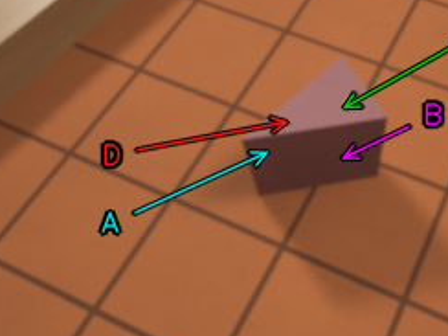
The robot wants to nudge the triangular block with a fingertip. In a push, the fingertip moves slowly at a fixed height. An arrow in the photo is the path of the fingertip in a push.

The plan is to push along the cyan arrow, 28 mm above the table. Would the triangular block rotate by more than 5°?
No.
